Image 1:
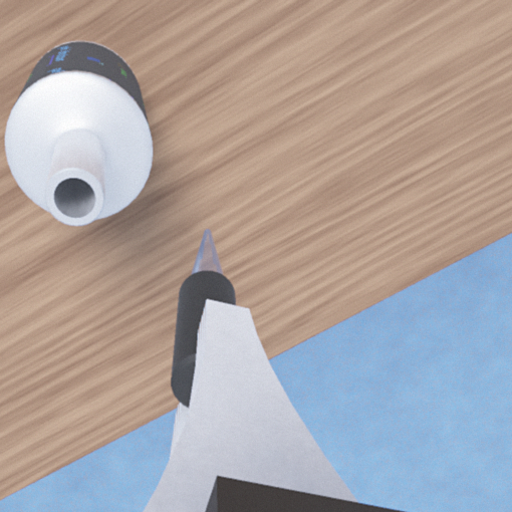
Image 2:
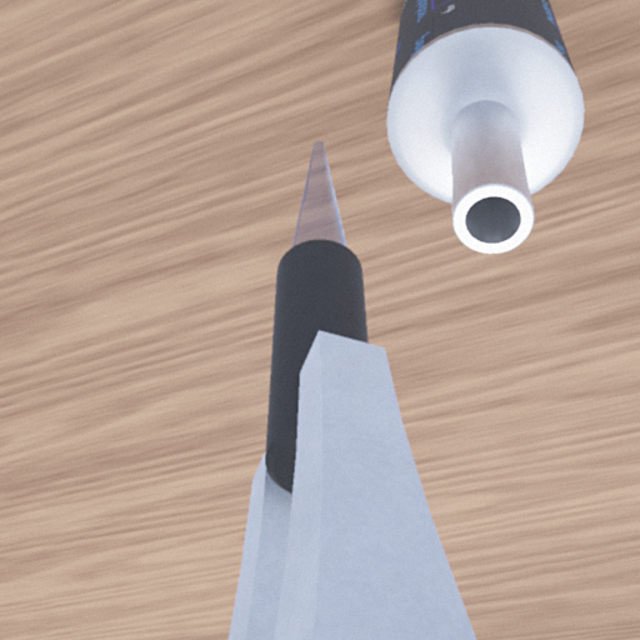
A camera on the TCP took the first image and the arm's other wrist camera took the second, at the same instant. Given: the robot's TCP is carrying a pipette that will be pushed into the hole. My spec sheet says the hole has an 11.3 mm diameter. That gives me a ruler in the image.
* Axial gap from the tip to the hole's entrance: 0.3 mm
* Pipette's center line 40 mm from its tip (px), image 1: (207,290)
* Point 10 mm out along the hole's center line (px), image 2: (495,246)
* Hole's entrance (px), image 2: (493,220)
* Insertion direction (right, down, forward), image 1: [-0.13, -0.54, 0.83]
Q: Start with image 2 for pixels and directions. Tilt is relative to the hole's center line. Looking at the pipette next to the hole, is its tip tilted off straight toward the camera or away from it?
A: Its tip is tilted off toward the camera.
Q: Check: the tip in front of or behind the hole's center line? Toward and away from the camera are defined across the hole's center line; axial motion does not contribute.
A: In front
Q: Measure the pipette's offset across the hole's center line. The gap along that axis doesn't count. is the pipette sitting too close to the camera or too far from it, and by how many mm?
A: too close to the camera, 14.3 mm
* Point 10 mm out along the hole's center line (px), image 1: (73,210)
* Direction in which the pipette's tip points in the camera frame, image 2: [0.00, -0.58, 0.82]
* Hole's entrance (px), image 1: (74,198)
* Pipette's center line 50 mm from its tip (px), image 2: (319,301)
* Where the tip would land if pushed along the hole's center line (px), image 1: (207,231)
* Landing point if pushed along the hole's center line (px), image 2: (318,144)
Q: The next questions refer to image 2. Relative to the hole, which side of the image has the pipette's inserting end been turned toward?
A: Left
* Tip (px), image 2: (318,145)
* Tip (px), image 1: (207,232)
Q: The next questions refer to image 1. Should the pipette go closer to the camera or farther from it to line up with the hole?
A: Closer
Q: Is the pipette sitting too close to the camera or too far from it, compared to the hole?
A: Too far
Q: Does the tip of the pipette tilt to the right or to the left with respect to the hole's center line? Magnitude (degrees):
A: Right, 7 deg
